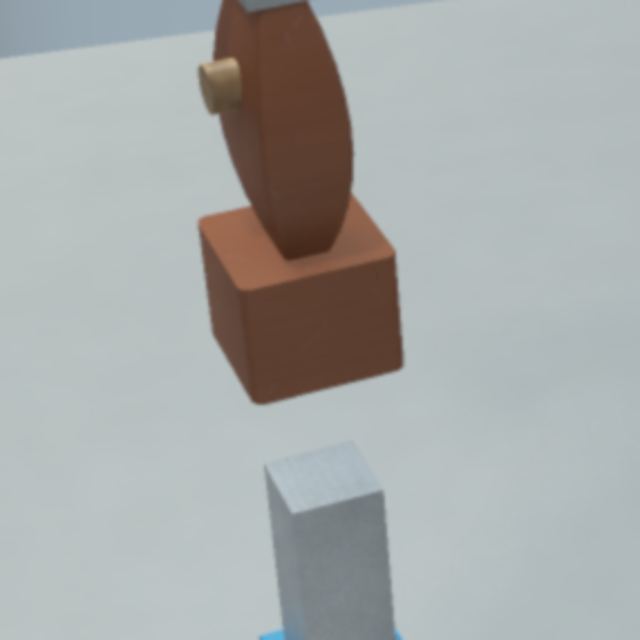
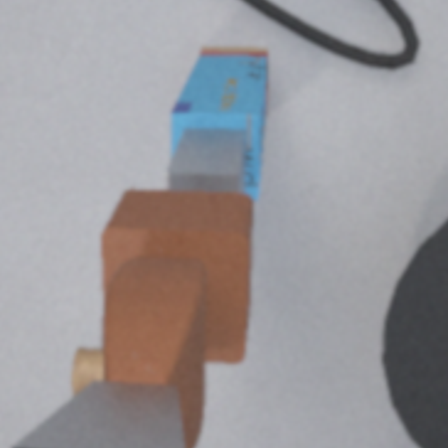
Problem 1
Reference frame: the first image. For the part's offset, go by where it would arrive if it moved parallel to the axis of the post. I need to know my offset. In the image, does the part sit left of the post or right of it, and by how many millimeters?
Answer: Left of it, 1 mm
